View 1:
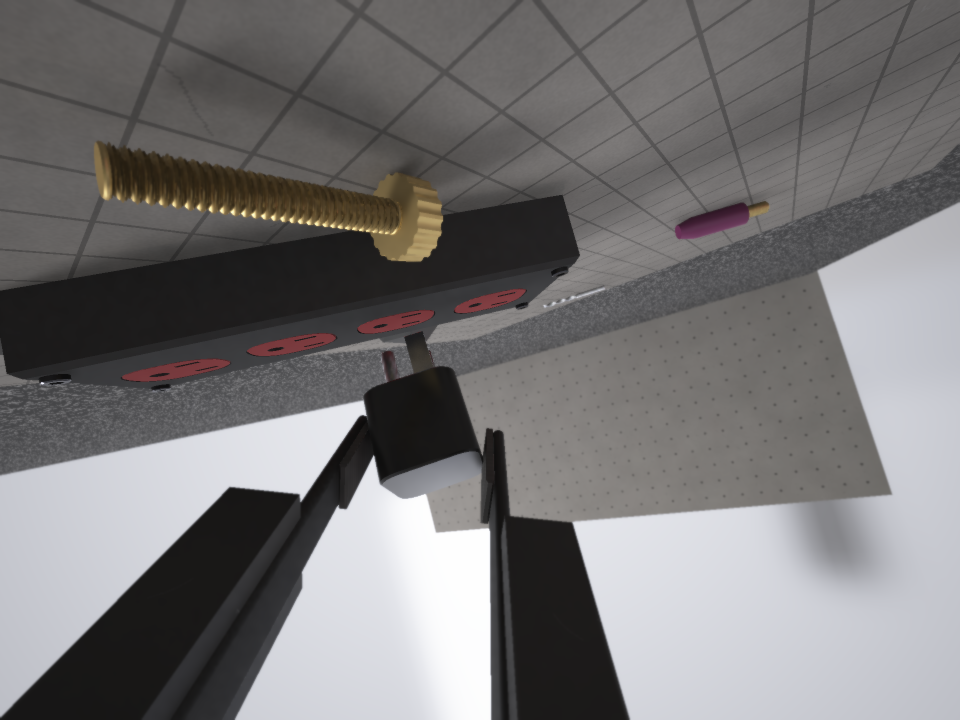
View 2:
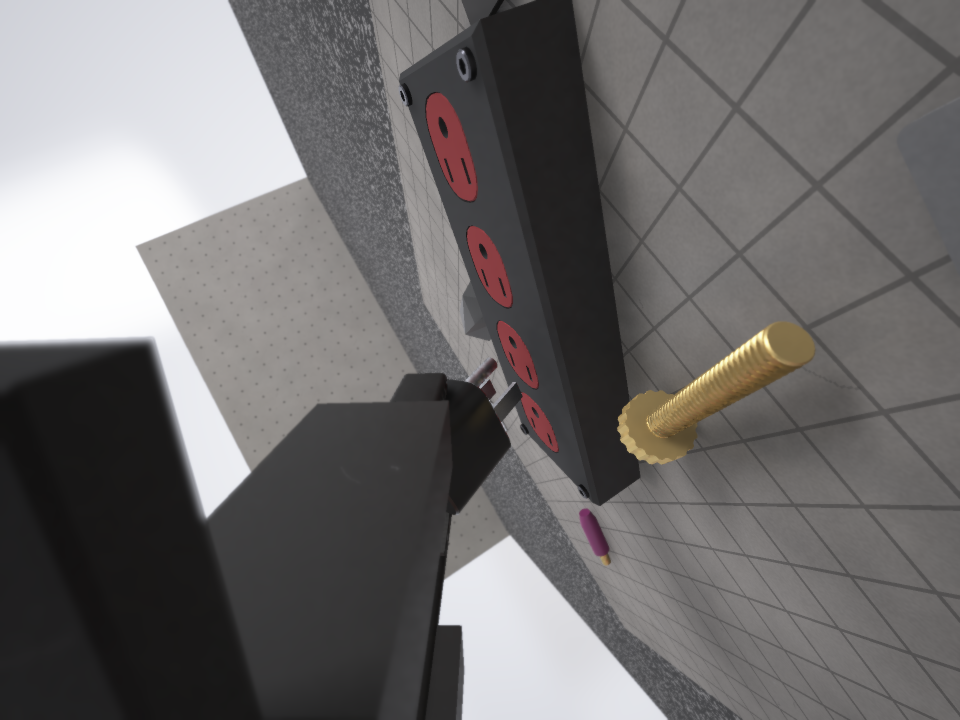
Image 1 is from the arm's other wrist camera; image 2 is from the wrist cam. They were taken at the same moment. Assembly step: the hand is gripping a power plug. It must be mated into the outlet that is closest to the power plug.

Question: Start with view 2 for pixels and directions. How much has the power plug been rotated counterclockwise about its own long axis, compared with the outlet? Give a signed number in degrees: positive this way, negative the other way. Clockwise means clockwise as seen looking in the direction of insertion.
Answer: 8
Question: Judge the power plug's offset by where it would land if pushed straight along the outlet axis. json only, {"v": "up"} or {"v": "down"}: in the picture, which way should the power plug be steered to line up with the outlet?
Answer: {"v": "up"}
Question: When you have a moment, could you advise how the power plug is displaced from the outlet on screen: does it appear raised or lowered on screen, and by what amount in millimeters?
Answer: Lowered, 3 mm
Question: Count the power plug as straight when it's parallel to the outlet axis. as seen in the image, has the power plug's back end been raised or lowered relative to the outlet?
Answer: it's been lowered.
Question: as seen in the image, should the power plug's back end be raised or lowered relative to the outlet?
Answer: it should be raised.
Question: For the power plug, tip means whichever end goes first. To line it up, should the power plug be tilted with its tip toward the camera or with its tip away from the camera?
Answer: Tilt it 21° with its tip toward the camera.
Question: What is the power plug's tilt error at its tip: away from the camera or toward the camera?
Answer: The tip is off by 21° away from the camera.
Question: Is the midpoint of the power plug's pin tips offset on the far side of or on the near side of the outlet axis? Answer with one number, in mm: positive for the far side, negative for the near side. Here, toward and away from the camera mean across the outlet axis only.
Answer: -4
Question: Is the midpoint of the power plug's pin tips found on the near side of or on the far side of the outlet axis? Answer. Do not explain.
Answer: Near side
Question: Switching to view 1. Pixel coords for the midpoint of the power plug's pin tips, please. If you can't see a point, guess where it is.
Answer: (403, 348)
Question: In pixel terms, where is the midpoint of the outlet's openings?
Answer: (397, 322)
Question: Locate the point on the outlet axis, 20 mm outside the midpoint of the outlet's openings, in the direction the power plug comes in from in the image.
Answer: (410, 376)
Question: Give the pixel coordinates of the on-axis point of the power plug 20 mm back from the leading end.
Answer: (417, 399)
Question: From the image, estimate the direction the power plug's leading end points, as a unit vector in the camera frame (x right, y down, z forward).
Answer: [-0.31, -0.82, 0.48]
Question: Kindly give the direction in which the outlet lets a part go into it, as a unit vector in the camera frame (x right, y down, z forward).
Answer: [-0.26, -0.96, 0.07]
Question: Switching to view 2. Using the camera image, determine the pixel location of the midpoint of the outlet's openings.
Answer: (516, 355)
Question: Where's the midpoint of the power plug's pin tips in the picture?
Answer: (499, 375)
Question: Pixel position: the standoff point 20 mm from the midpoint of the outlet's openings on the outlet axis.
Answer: (469, 382)
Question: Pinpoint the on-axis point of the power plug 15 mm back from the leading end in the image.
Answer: (473, 403)
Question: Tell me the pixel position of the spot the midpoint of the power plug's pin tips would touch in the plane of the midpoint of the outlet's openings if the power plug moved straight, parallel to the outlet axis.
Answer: (524, 361)
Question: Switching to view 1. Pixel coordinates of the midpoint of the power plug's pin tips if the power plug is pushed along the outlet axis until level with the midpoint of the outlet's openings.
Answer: (396, 319)
